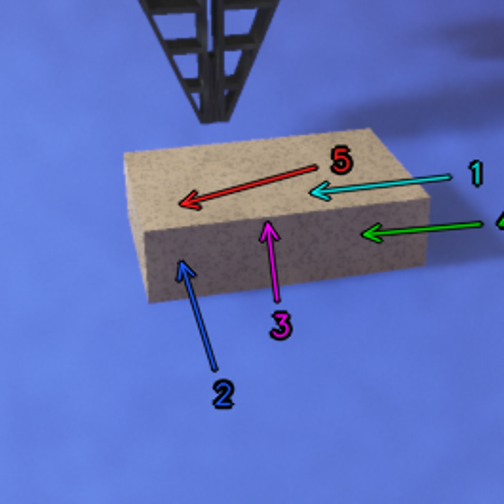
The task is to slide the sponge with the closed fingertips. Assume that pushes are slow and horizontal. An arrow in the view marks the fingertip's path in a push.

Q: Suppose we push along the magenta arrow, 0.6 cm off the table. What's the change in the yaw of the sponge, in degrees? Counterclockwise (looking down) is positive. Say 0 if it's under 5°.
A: 0
